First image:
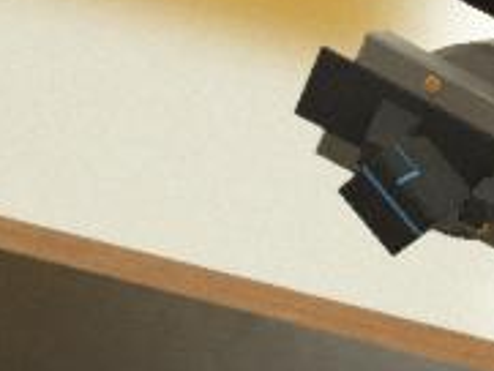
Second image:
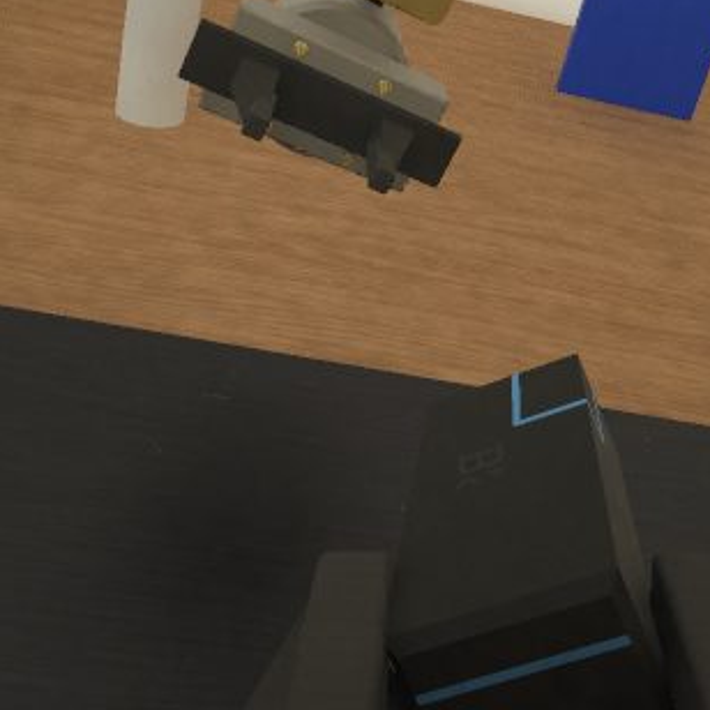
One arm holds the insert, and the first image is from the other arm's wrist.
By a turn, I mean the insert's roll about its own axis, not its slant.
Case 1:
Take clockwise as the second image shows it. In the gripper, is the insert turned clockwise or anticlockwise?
Anticlockwise
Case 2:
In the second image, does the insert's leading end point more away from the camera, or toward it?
Away
